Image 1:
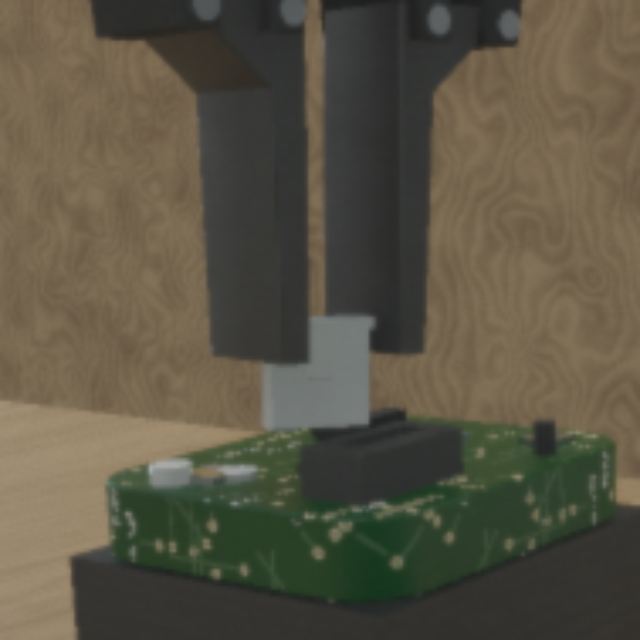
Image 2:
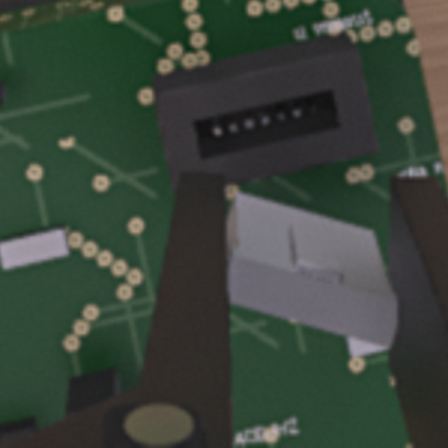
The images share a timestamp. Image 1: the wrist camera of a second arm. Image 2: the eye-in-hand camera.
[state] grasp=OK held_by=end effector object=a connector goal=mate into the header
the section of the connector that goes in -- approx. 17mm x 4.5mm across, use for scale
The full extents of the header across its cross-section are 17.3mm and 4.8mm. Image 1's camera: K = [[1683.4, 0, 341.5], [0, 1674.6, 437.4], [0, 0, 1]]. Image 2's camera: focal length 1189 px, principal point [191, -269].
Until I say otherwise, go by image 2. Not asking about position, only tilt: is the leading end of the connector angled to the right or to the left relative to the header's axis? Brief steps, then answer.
Leading end at [299, 228]
10 mm back along its center line: [305, 266]
If it were straight, that would be at [310, 266]
The difference has a component of 5.1 px to the left
At about 8.97 px/mm, that's 5.1 / 8.97 = 0.6 mm
Its tail end leans asin(0.6 / 10) = 3° that way, so its leading end points to the right
Answer: right

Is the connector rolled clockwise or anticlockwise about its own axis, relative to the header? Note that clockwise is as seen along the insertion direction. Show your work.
Across its leading end, its midline runs from [230, 208] to [367, 247]
Matched to the header, that would run from [229, 242] to [368, 213]
So it's rolled about 28° clockwise
Answer: clockwise

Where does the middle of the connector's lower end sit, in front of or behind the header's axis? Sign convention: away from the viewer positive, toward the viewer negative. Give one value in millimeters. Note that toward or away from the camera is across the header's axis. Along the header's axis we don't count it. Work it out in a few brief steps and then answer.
Image 2: leading end at [299, 228], header at [266, 124]
Image 1: leading end at [316, 427], header at [381, 436]
Let g be the gap along the axis, d the offset away from image 2's camera, and s the offset to the right in image 2
s ≈ 0.0 mm
In image 2 it looks 12.4 mm out along the axis: 0.33 g + 0.94 d = 12.4
In image 1 it looks 2.0 mm out along the axis: 0.98 g + 0.11 d - 0.15 s = 2.0
Solving: g = 0.6 mm, d = 13.0 mm
Answer: 13.0

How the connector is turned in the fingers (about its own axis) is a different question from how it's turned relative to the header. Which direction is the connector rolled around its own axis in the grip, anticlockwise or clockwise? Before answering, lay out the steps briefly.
Across its leading end, its midline runs from [230, 208] to [367, 247]
Square in the fingers, that would run from [228, 227] to [370, 229]
So it's rolled about 15° clockwise
Answer: clockwise
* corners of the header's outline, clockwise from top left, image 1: [335, 444], [403, 425], [426, 427], [358, 446]
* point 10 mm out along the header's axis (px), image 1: [378, 374]
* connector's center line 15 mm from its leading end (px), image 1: [315, 336]
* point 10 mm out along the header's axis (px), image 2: [276, 154]
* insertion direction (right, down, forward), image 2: [-0.04, 0.00, 1.00]
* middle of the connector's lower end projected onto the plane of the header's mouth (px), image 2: [298, 226]
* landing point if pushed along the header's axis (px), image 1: [316, 430]

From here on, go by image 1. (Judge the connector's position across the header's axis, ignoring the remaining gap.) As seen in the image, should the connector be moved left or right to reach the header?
Right
